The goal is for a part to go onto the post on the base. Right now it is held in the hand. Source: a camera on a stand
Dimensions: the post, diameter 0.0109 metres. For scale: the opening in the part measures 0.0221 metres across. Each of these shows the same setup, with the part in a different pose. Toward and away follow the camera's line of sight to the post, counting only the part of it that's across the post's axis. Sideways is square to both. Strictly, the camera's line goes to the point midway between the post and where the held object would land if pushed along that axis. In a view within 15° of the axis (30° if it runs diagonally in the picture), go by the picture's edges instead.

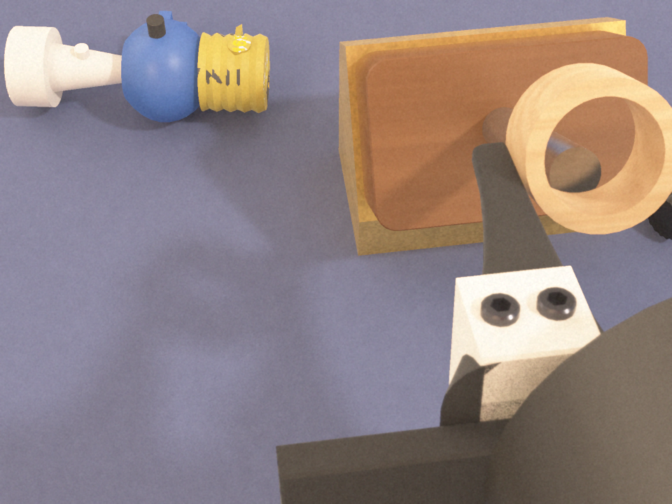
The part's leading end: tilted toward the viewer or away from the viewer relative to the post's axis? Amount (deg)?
1° away
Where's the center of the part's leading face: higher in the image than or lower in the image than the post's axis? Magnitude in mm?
6.4 mm higher
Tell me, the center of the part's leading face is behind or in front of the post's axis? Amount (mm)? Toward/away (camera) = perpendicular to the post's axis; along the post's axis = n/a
7.1 mm in front
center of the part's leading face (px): (579, 137)
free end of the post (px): (575, 173)
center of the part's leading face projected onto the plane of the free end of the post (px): (563, 129)

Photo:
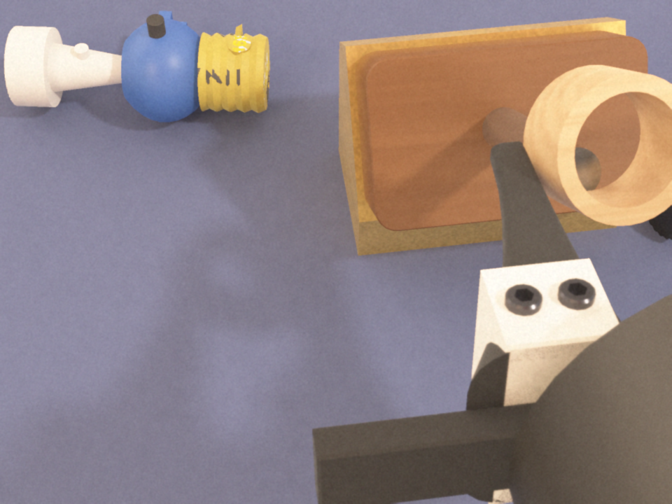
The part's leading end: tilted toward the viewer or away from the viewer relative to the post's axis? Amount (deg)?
6° toward
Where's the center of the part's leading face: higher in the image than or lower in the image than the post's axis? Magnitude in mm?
7.7 mm higher
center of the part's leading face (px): (590, 137)
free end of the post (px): (575, 173)
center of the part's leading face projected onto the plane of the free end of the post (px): (587, 135)

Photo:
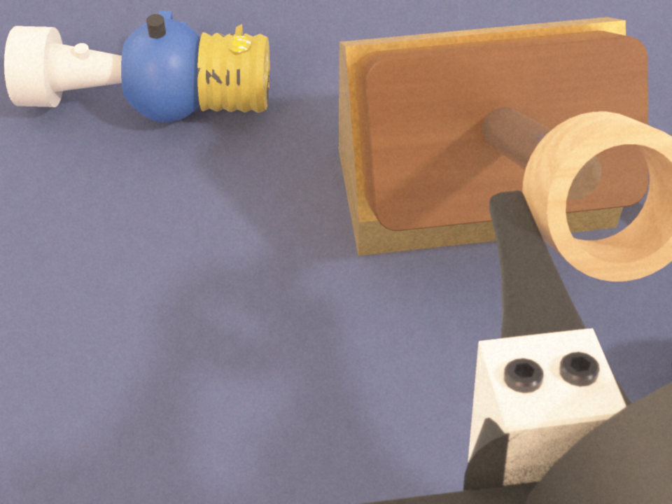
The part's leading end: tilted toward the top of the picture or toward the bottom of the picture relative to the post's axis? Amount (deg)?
0°
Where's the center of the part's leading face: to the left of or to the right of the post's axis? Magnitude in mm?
0.0 mm
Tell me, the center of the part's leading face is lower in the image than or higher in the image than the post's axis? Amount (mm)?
0.0 mm
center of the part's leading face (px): (594, 185)
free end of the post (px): (575, 173)
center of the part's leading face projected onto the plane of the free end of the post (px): (575, 173)

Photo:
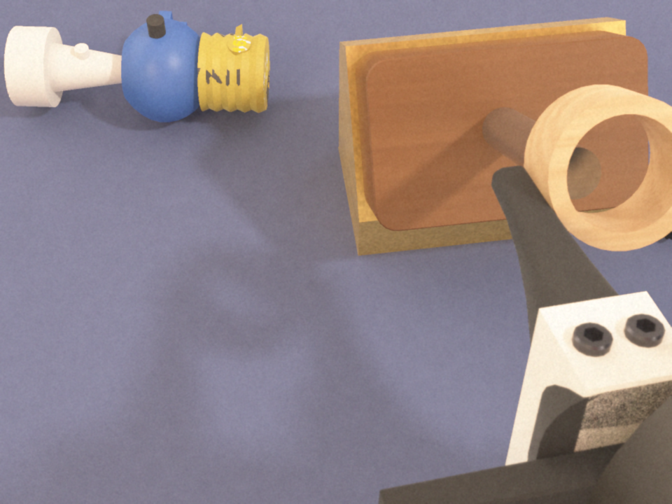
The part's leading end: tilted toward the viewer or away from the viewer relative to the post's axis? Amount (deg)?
0°
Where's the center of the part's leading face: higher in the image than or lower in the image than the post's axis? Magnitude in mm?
4.6 mm higher
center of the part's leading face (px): (595, 158)
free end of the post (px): (575, 173)
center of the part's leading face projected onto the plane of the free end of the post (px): (582, 150)

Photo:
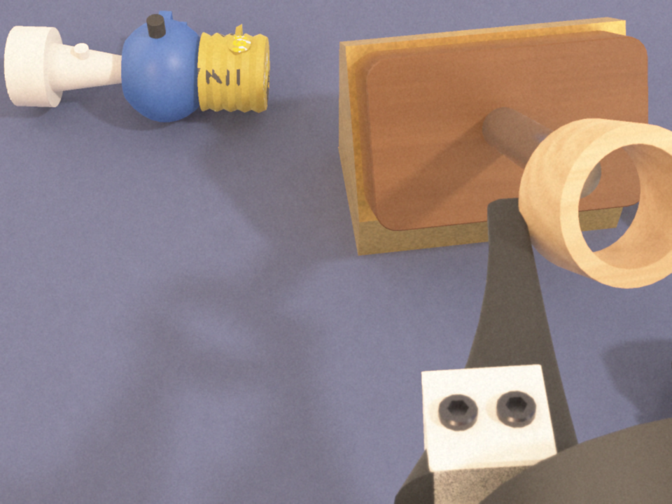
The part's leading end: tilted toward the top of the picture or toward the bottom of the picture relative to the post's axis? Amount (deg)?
5° down
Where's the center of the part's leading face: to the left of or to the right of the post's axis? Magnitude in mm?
3.5 mm left
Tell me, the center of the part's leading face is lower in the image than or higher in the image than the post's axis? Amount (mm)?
0.4 mm lower
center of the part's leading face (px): (588, 195)
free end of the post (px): (575, 173)
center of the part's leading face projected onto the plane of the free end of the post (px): (558, 175)

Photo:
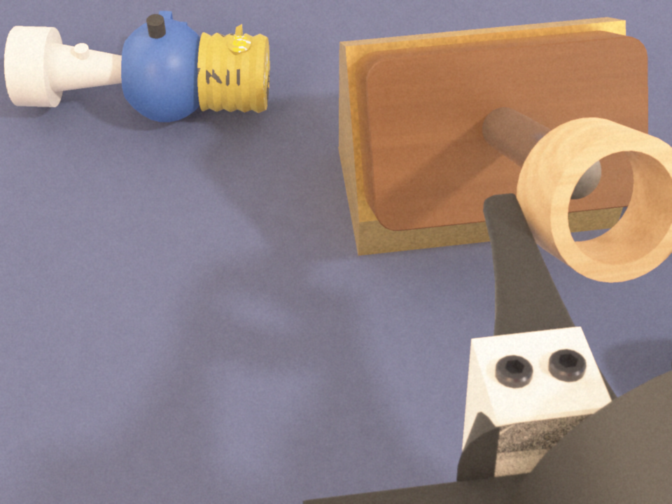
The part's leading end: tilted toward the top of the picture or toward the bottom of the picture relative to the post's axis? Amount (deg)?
1° up
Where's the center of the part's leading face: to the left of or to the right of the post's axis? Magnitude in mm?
0.2 mm right
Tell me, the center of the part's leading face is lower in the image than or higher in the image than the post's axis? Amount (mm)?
2.2 mm lower
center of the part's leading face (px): (583, 188)
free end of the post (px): (575, 173)
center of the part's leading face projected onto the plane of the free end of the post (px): (576, 183)

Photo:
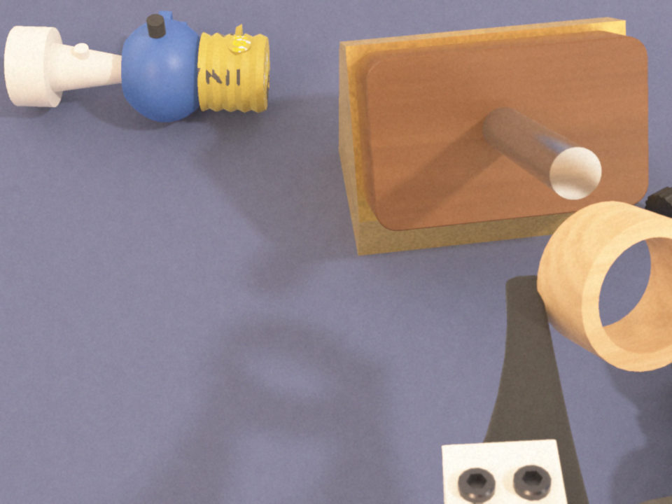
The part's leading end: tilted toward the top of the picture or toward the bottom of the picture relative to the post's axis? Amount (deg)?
1° down
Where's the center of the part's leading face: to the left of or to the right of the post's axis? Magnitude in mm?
1.6 mm right
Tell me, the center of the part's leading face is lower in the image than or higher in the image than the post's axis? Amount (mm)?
16.9 mm lower
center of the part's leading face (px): (602, 273)
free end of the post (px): (575, 173)
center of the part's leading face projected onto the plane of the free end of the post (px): (578, 253)

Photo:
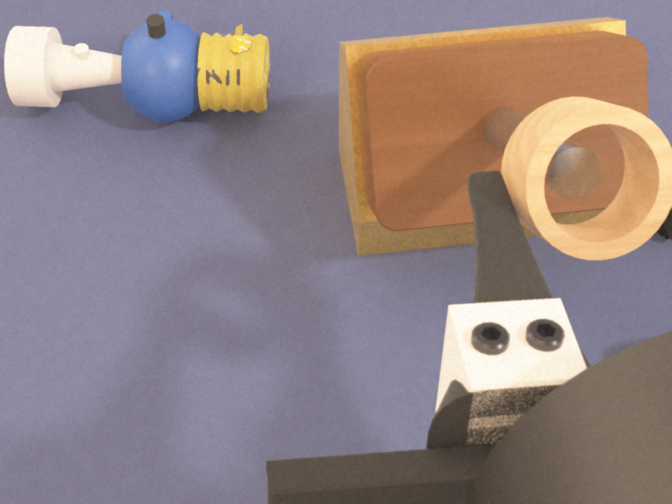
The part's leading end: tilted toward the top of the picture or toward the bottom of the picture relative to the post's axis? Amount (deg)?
2° down
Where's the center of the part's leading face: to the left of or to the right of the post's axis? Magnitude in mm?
3.0 mm left
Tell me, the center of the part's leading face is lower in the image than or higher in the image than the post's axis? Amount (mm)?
2.1 mm higher
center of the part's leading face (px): (571, 169)
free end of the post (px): (575, 173)
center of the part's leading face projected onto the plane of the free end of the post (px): (561, 163)
